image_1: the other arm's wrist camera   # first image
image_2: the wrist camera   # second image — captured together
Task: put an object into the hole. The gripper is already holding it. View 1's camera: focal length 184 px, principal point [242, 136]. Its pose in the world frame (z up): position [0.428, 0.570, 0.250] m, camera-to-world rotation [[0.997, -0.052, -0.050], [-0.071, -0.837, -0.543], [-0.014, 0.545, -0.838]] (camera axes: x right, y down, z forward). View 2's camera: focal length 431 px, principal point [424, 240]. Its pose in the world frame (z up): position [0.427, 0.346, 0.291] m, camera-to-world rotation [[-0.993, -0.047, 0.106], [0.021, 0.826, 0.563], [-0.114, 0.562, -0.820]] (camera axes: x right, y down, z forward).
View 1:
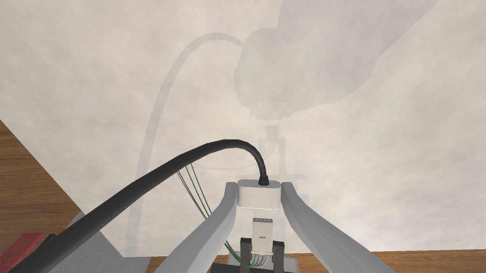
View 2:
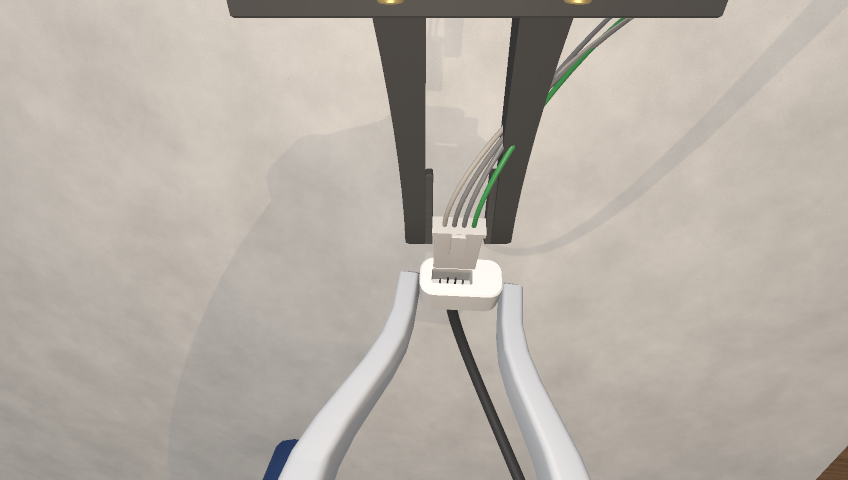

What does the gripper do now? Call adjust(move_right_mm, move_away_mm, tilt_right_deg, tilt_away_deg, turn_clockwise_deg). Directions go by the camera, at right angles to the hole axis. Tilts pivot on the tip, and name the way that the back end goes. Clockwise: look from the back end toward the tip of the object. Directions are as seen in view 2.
adjust(0.0, 0.0, 0, 0, 0)

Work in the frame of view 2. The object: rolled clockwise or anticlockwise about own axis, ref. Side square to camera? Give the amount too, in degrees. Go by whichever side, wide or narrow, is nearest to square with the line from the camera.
6 degrees anticlockwise

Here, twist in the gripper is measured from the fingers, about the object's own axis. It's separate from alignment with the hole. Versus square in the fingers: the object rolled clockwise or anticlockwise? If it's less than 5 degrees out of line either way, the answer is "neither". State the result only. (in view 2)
neither
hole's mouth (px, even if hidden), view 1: [263, 204]
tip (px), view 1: [262, 220]
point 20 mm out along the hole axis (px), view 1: [262, 229]
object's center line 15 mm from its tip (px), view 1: [262, 238]
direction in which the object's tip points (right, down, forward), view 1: [0.01, -0.99, -0.11]
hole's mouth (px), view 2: [452, 276]
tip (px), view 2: [454, 261]
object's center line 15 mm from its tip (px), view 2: [456, 242]
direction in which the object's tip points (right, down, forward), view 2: [0.00, 0.48, 0.88]
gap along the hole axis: 12.6 mm
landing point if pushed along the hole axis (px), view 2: [452, 276]
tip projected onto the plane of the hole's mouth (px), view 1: [263, 204]

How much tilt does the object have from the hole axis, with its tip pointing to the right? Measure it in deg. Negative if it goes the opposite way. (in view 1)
0
